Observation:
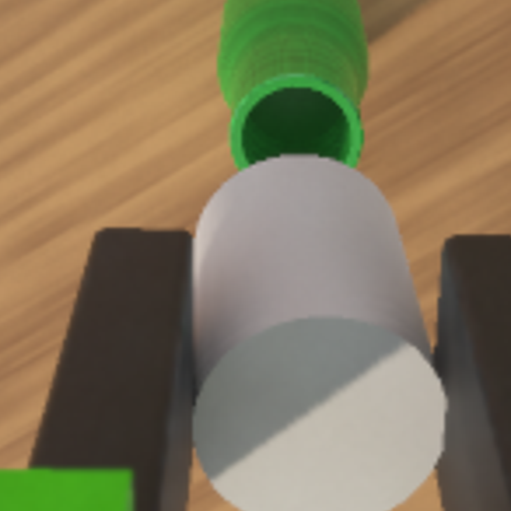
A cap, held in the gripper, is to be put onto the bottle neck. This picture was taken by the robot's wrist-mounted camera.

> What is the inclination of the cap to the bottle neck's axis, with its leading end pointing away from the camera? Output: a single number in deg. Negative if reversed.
-3

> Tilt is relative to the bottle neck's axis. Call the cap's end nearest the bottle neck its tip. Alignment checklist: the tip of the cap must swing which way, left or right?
right

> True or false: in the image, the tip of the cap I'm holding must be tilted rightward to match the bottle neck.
True

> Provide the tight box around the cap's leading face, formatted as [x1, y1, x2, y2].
[194, 153, 398, 335]

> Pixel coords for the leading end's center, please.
[296, 247]

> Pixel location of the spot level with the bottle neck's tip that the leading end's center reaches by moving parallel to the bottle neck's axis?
[293, 146]

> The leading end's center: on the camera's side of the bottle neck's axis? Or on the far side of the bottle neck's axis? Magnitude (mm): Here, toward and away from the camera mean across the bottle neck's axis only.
Far side, 0.9 mm

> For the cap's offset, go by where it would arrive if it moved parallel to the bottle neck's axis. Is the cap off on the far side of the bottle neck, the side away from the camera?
Yes

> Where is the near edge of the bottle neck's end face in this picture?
[293, 74]

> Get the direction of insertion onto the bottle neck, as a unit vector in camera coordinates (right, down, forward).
[0.01, -0.39, 0.92]

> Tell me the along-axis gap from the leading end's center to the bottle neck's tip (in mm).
27.2 mm

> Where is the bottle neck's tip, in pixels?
[296, 139]

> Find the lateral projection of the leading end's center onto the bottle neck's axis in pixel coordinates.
[300, 238]

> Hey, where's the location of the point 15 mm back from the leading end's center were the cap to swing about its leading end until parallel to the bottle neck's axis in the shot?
[299, 321]

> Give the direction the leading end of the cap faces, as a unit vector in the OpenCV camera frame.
[-0.04, -0.43, 0.90]

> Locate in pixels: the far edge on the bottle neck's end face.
[298, 201]

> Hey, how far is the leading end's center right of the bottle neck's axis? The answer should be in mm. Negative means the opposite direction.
-0.4
